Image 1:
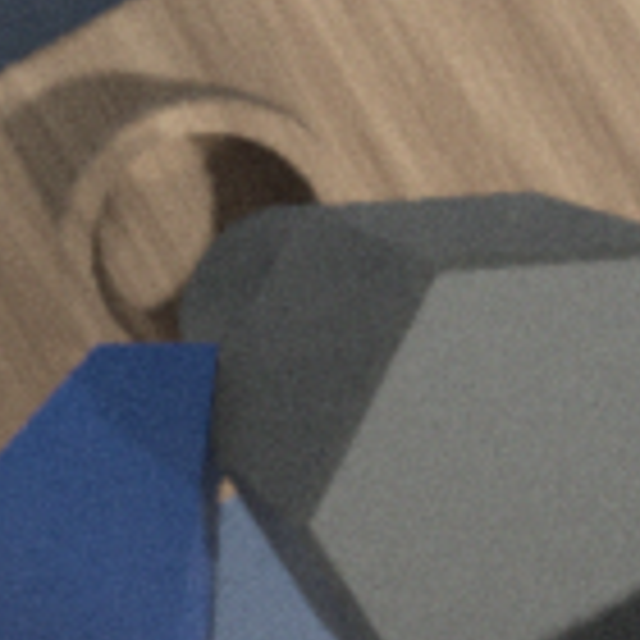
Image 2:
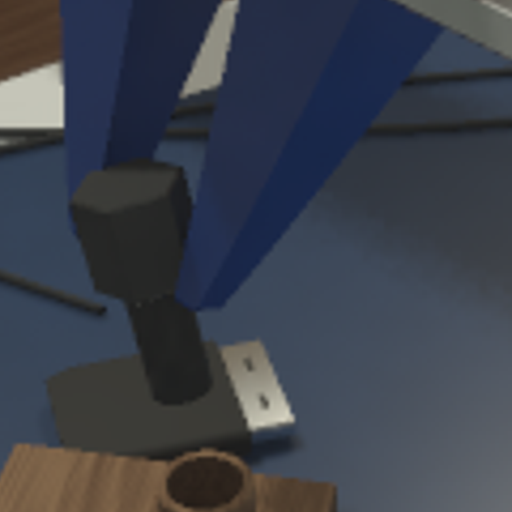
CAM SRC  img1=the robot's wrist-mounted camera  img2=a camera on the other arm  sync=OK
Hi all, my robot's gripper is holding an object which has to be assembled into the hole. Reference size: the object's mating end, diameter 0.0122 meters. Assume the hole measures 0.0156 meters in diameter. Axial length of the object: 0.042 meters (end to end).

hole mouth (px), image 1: (212, 251)
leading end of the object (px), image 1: (289, 316)
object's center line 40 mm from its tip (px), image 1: (550, 483)
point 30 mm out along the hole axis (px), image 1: (222, 334)
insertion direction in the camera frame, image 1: [-0.09, -0.10, 0.99]
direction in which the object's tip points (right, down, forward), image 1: [-0.28, -0.09, 0.96]
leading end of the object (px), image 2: (182, 387)
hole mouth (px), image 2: (204, 482)
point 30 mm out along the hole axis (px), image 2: (191, 365)
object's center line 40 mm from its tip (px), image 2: (129, 195)
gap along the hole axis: 22.3 mm
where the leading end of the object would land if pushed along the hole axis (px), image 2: (192, 473)
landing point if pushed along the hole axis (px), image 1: (272, 258)
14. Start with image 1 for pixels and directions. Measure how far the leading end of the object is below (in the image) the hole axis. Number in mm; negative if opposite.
0.4
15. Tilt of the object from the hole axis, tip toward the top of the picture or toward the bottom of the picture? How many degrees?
0 degrees
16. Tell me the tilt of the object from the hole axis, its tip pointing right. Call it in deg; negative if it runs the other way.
-11
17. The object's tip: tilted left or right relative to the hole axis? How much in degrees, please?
left, 11 degrees
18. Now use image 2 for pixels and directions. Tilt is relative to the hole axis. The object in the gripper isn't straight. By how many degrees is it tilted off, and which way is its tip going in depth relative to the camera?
8°, tip toward the camera
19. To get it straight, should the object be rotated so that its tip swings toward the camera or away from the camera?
Away from the camera
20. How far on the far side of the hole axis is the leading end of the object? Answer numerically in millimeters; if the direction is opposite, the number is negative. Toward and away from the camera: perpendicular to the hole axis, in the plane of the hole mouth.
3.2
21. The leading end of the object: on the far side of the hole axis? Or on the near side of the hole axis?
far side
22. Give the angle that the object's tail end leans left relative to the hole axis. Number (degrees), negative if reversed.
8
